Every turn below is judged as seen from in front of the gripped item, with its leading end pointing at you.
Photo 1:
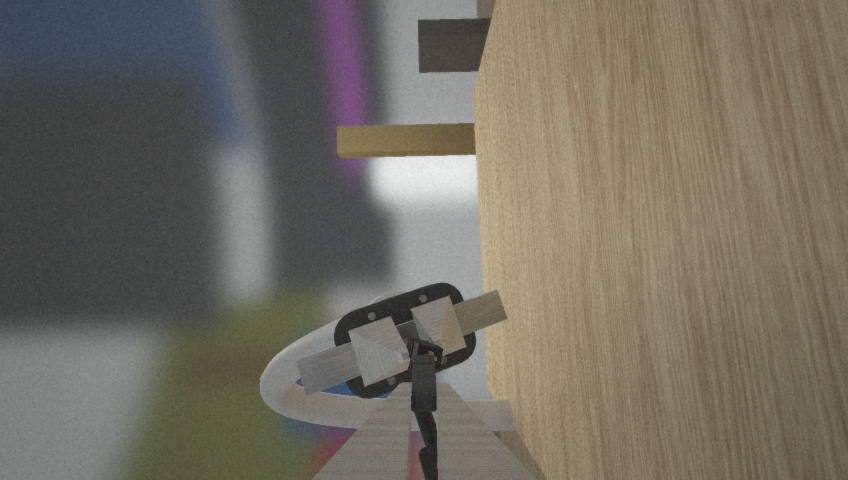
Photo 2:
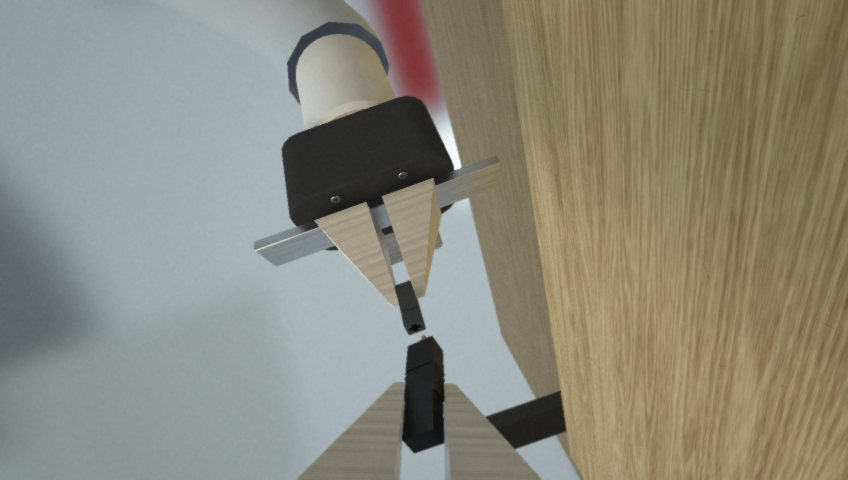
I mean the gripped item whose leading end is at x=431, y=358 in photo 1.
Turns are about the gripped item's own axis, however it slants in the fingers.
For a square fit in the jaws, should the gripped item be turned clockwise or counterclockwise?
counterclockwise
